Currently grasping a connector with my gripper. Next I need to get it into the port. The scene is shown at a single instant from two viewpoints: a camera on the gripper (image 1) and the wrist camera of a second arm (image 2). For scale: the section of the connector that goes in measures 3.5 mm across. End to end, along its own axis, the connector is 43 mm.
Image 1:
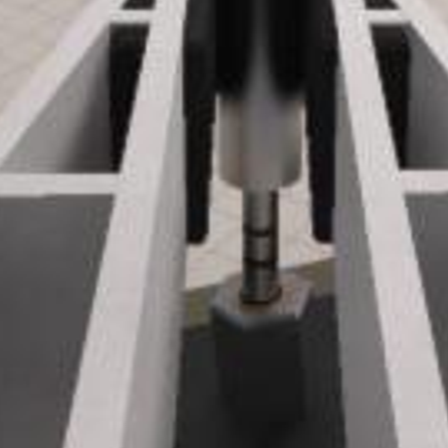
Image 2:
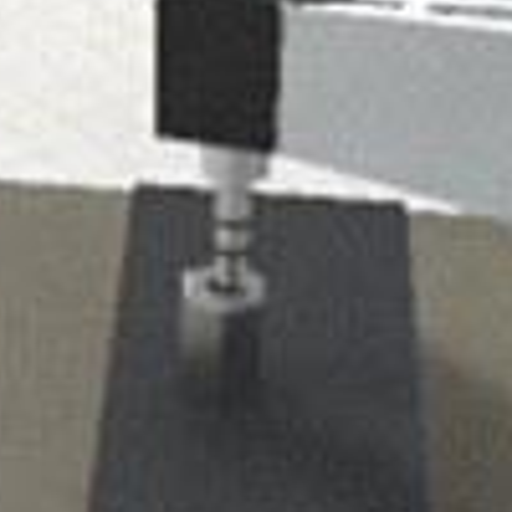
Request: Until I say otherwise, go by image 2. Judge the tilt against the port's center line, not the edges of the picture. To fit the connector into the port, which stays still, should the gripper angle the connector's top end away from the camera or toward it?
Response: Angle the top end 5 degrees toward the camera.
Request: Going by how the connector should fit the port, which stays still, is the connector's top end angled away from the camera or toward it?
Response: The top end is angled 5 degrees away from the camera.
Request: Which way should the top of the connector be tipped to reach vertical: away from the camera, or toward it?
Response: toward
